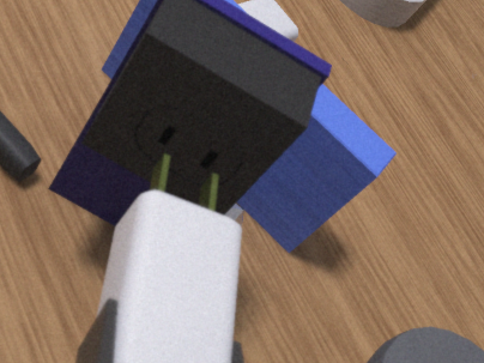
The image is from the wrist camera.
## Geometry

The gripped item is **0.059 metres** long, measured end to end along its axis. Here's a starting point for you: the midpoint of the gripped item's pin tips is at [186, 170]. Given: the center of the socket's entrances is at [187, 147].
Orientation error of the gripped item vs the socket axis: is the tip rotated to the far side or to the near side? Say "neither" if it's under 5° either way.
neither

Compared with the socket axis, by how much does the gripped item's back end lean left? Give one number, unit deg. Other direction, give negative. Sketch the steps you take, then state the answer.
Tip at [186, 170]
30 mm back along its center line: [170, 278]
If it were straight, that would be at [146, 267]
The difference has a component of 26.2 px right
At about 4.7 px/mm, that's 26.2 / 4.7 = 5.6 mm
Its back end leans asin(5.6 / 30) = 11° that way, so its tip points left
Final answer: -11

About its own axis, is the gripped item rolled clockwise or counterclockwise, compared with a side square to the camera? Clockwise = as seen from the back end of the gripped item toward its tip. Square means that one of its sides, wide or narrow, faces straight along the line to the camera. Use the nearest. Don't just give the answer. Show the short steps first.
Across its tip, its midline runs from [159, 159] to [212, 181]
Square to the camera, that would run from [156, 166] to [215, 174]
So it's rolled about 20° clockwise
Final answer: clockwise

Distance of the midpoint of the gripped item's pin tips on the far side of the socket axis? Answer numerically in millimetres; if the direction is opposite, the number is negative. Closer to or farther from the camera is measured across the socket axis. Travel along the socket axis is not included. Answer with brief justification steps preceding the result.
Tip at [186, 170], socket at [187, 147]
Gap along the axis ≈ 15.5 mm
Pushed straight in, it lands at [203, 128]
Its miss has a component of 24.1 px to the near side
Scale that way ≈ 2.74 px/mm
Offset = 24.1 / 2.74 = 8.8 mm
Final answer: -8.8

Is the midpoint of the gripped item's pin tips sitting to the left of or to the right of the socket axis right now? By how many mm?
1.7 mm right

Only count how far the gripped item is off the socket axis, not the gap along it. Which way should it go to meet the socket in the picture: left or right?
Left

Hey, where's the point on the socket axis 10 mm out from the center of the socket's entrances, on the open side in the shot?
[176, 174]

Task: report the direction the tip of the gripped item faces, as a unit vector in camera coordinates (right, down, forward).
[0.13, -0.76, 0.63]

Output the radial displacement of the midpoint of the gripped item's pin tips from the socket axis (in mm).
9.0
